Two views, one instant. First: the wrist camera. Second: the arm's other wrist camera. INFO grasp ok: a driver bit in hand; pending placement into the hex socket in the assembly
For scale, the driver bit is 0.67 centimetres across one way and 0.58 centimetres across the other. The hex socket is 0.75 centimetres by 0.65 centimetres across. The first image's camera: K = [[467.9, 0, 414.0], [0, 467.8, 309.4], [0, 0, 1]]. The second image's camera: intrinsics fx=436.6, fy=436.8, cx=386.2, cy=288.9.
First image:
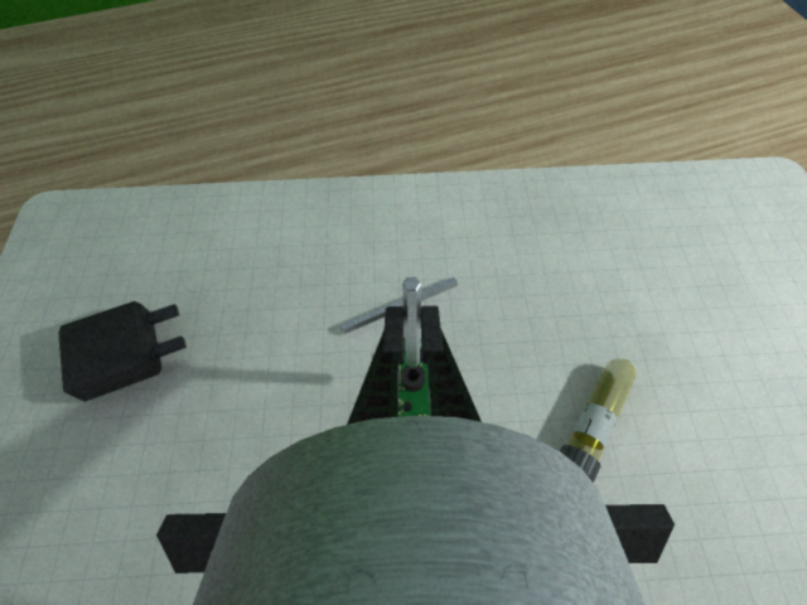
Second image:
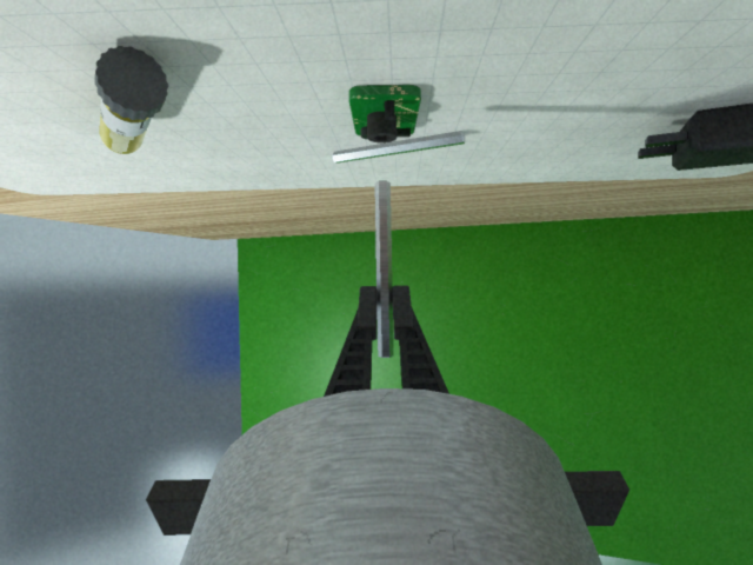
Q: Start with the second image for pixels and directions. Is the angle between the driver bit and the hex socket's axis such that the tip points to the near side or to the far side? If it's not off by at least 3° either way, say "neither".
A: neither

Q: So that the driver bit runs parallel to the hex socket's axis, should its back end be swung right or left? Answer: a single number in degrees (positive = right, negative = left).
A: 0.0

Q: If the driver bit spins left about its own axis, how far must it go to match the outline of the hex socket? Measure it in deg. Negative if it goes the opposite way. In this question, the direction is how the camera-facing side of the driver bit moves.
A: 0.0

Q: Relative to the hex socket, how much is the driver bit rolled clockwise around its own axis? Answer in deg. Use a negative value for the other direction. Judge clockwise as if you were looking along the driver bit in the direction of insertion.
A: 0.0
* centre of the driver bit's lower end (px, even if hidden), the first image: (413, 362)
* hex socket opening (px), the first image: (413, 375)
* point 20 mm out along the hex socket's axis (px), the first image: (412, 361)
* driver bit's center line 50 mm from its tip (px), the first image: (412, 316)
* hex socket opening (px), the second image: (382, 138)
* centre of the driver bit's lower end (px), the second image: (382, 182)
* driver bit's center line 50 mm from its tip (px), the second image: (384, 298)
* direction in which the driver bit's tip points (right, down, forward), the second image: [-0.02, -1.00, -0.02]
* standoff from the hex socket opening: 18.7 mm
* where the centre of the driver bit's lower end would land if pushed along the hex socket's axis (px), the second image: (381, 138)
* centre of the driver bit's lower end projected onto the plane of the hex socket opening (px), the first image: (413, 374)

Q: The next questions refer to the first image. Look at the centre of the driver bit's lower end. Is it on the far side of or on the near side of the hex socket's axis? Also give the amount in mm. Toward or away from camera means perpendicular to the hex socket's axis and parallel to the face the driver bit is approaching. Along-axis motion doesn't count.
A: far side, 0.1 mm

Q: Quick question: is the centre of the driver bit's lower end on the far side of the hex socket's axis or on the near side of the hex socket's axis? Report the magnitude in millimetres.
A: far side, 0.1 mm
